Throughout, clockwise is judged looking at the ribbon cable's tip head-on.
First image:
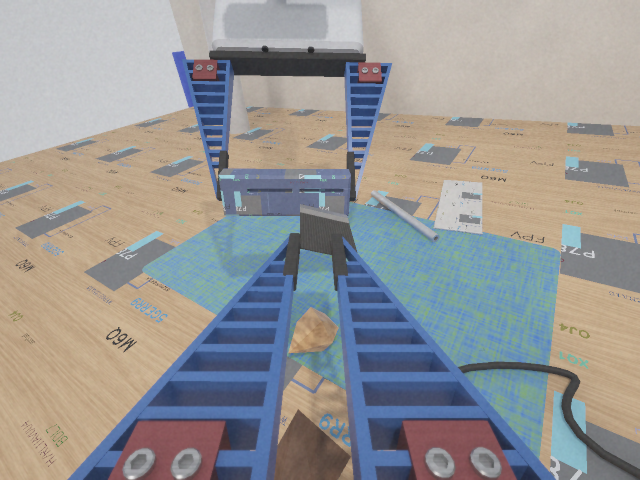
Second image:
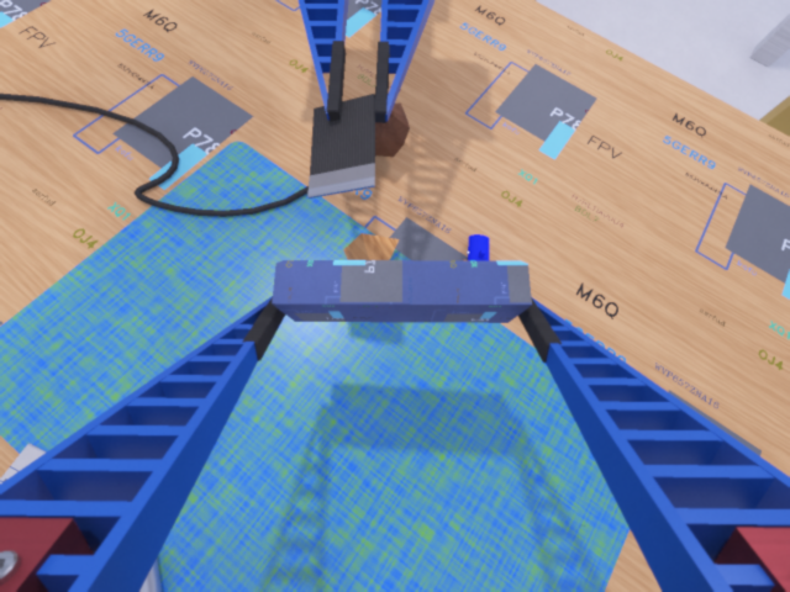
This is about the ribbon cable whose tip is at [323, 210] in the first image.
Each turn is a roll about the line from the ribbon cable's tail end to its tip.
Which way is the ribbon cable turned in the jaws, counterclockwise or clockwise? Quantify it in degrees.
15 deg counterclockwise

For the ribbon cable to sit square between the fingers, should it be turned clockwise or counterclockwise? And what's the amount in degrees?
15 deg clockwise
